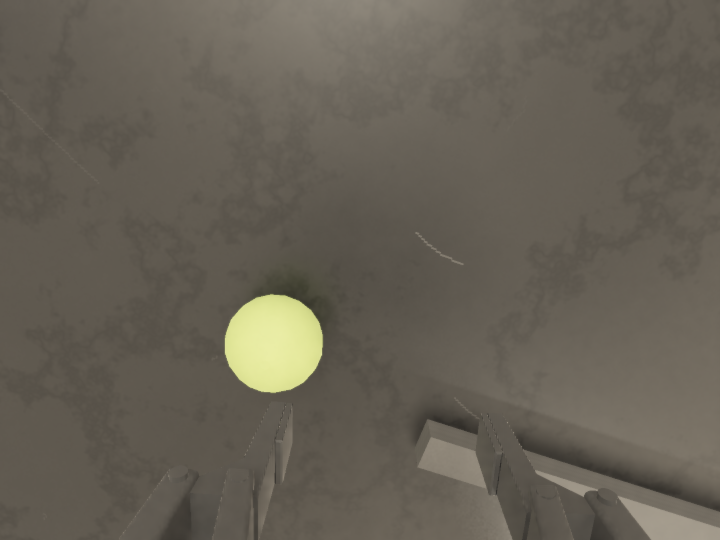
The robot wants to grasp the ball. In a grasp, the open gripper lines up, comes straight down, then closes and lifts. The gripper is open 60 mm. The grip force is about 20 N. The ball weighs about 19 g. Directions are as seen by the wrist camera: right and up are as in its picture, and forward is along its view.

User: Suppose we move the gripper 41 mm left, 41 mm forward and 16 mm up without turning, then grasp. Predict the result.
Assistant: It's held firmly, and lifts cleanly.
